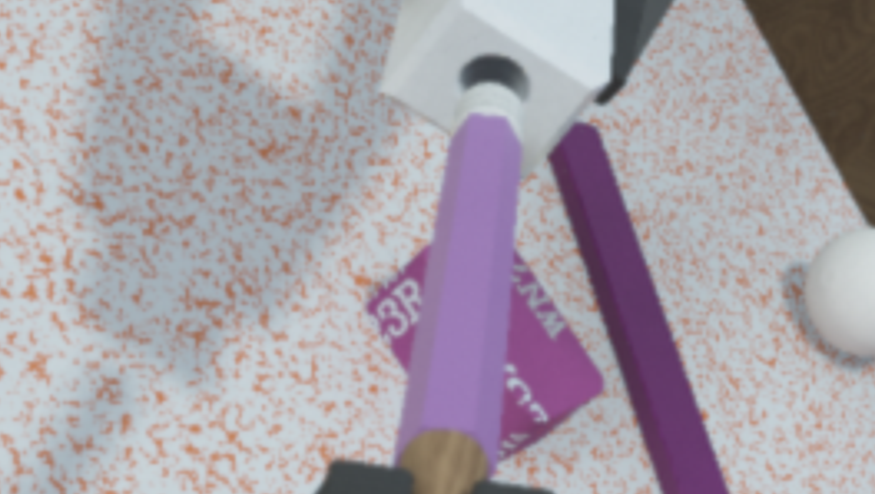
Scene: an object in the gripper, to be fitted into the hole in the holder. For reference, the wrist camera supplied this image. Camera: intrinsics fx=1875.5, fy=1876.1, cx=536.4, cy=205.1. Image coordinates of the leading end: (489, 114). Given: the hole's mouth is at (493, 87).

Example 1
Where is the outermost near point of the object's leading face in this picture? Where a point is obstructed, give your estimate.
(493, 88)
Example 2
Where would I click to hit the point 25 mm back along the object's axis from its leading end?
(481, 180)
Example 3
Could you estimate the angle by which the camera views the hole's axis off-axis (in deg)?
30
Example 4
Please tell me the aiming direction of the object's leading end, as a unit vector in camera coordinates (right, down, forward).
[0.02, -0.40, 0.92]
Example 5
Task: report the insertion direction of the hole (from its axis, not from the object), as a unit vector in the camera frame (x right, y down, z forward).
[0.06, -0.55, 0.83]
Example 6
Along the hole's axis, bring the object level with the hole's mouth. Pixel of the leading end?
(493, 87)
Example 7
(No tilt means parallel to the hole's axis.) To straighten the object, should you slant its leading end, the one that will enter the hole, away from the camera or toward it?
toward
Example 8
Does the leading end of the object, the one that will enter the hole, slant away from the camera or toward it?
away
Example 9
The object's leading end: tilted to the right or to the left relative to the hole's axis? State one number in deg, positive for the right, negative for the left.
-1
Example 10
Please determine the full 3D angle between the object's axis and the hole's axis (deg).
11
